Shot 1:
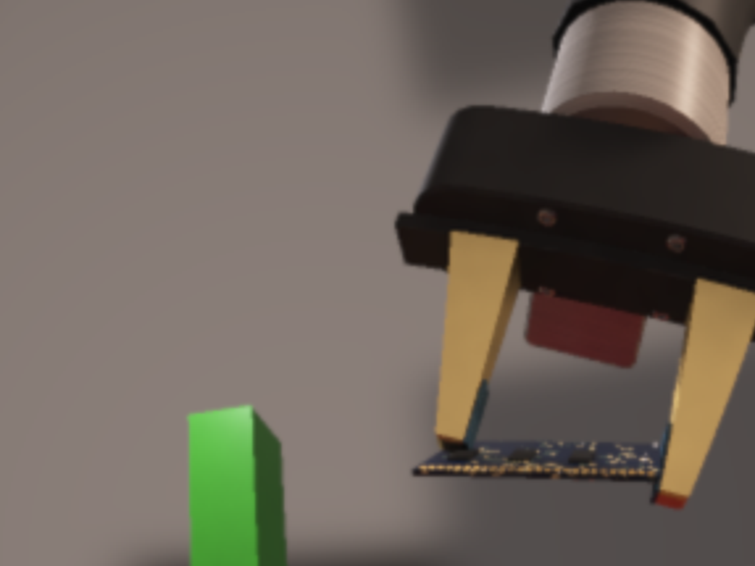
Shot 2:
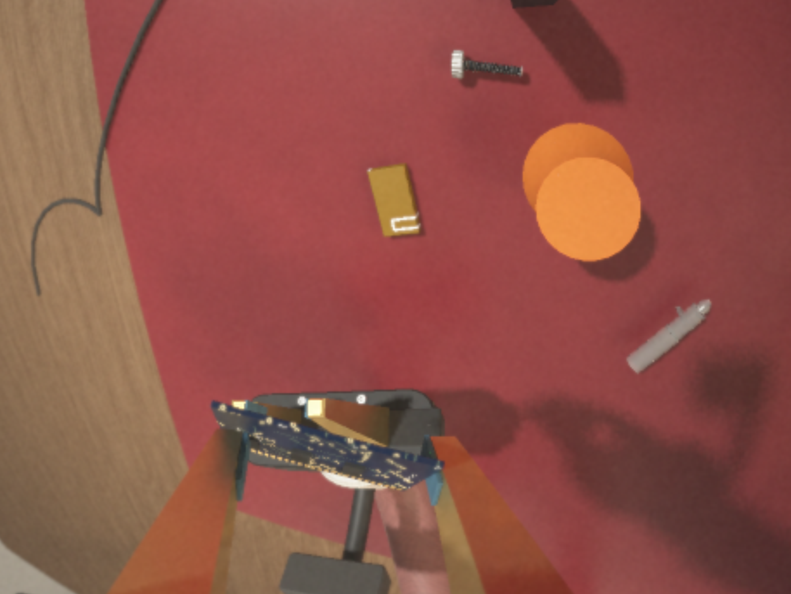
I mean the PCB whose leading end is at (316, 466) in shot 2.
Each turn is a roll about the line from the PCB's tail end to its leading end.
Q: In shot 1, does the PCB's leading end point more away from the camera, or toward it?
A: Toward

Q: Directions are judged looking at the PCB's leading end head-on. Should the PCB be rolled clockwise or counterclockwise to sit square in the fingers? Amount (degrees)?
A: Clockwise, 13°

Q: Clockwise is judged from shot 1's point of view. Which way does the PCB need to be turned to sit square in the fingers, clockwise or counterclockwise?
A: Clockwise

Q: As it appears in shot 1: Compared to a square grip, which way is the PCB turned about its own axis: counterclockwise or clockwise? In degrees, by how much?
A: Counterclockwise, 13°
